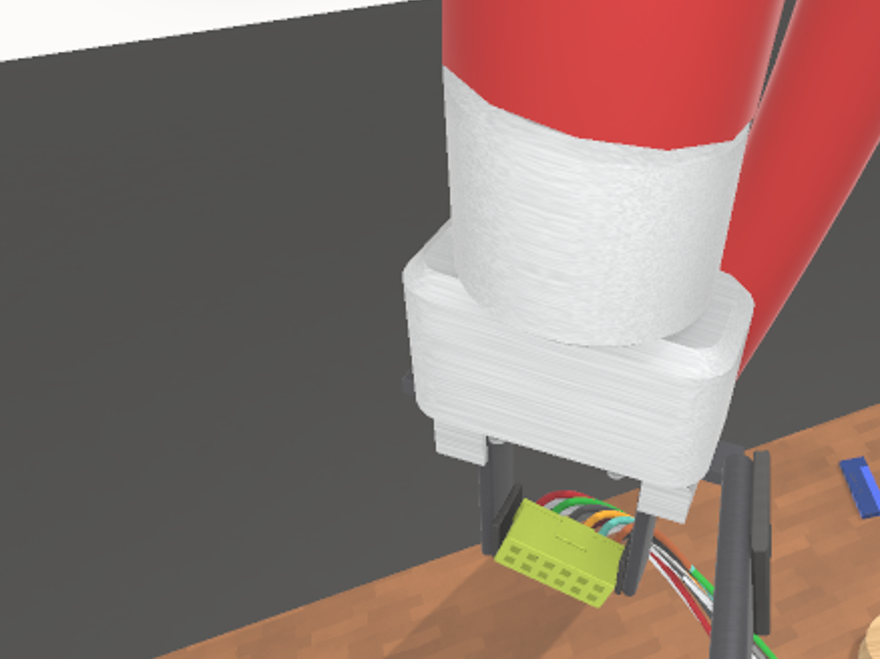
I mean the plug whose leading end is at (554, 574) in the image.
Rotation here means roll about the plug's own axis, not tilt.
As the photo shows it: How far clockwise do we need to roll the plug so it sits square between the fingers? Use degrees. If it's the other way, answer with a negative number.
-17
